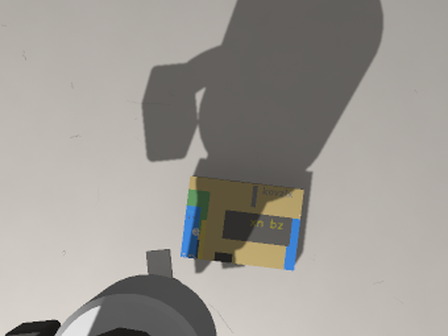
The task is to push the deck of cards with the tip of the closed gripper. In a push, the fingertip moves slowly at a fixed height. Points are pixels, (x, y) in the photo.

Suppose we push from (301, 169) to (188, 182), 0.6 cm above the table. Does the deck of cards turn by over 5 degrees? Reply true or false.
true
